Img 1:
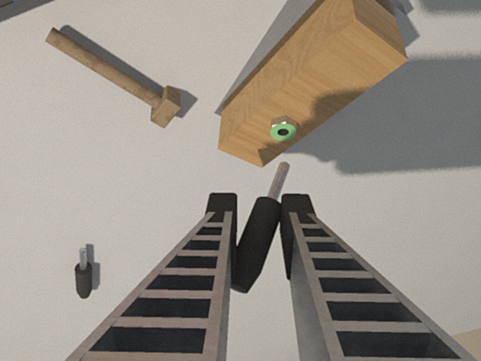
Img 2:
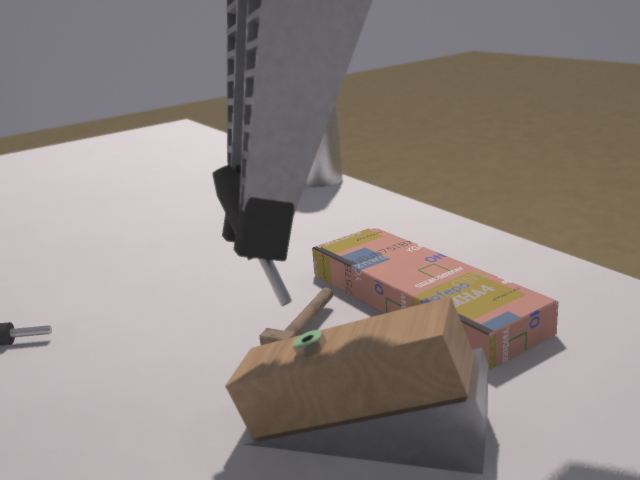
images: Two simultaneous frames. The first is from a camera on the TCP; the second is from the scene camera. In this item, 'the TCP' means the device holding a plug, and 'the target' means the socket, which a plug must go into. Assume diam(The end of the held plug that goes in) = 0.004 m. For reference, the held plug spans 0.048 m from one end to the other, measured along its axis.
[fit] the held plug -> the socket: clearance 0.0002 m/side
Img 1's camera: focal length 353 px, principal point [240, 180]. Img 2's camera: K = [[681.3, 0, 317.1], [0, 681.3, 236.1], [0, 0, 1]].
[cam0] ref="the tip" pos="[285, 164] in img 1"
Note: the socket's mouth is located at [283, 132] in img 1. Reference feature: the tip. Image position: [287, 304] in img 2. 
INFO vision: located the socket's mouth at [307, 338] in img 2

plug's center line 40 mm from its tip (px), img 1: [246, 264]
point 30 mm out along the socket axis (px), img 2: [269, 257]
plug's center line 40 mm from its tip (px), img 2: [232, 191]
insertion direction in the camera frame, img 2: [0.39, 0.88, 0.26]
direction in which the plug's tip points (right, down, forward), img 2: [0.44, 0.90, -0.06]
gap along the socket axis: 13.8 mm
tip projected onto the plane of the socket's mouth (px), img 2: [304, 341]
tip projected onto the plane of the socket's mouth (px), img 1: [284, 134]

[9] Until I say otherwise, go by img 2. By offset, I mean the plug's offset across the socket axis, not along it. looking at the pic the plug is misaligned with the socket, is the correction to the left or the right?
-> to the right

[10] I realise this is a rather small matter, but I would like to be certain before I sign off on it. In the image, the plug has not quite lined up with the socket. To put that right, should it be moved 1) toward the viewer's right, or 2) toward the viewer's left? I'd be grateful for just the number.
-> 1

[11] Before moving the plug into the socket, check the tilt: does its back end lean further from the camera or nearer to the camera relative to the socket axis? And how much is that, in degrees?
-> further, 18°

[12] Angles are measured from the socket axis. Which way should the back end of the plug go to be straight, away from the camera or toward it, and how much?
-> Toward the camera, 18 degrees.

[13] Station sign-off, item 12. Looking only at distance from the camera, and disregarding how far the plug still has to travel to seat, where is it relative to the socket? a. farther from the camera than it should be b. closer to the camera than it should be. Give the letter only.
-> b

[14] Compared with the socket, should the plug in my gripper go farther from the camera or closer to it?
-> It should go farther from the camera.

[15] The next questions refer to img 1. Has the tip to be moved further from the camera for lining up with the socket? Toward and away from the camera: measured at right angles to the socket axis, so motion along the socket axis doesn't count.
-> no

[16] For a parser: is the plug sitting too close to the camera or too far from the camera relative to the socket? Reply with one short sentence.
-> It is too far from the camera.
